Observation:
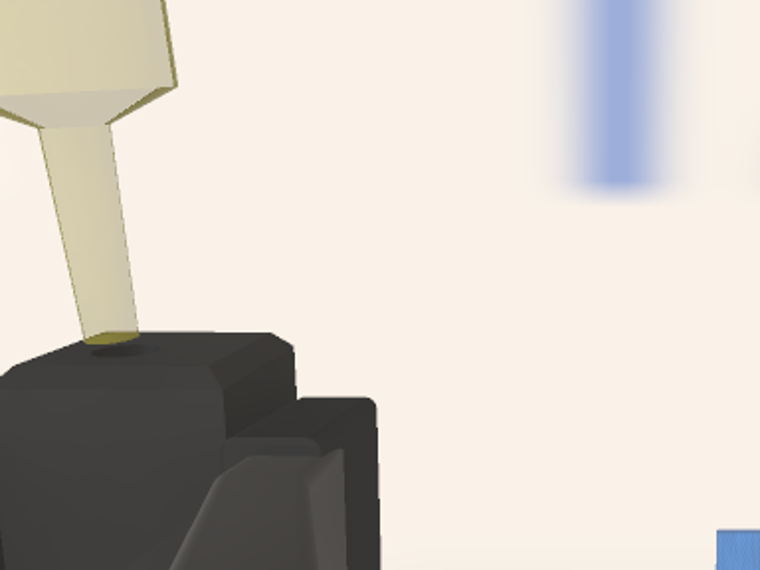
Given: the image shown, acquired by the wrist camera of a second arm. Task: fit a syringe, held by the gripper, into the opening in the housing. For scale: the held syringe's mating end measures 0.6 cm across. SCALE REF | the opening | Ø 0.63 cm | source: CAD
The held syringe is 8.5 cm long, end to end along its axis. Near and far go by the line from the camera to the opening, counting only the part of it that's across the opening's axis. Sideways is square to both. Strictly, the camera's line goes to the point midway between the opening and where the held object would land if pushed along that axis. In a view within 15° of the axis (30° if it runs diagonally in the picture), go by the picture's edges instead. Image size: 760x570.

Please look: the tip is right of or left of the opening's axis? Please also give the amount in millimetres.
left, 1 mm

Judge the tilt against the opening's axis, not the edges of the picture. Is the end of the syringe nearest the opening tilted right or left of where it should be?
right

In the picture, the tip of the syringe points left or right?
right

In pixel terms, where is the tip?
(112, 338)

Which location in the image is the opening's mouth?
(125, 350)

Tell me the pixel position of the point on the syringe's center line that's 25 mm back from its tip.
(63, 67)

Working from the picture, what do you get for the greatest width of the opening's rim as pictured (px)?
72 px

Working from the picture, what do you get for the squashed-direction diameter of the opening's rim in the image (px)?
12 px

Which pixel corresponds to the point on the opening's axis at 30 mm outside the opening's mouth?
(96, 26)

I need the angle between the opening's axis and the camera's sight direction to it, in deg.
79.7 deg

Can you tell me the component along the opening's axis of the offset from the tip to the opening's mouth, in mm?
1 mm

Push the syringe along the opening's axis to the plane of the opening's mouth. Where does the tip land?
(113, 352)

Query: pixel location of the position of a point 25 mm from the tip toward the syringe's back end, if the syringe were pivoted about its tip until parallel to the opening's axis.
(87, 67)
